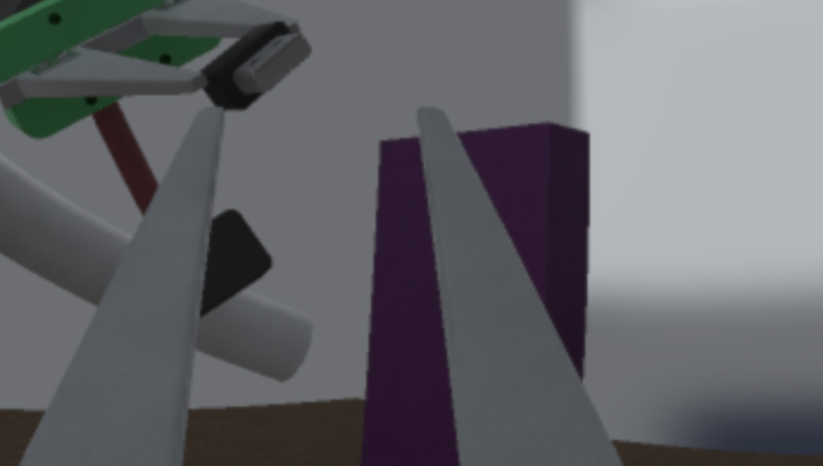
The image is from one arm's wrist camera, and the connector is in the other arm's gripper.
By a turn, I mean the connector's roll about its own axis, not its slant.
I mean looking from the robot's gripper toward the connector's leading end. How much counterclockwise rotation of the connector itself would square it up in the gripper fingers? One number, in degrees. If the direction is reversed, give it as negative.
9

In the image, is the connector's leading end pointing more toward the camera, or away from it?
Toward

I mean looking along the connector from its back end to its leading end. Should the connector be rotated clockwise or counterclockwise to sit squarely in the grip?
Counterclockwise
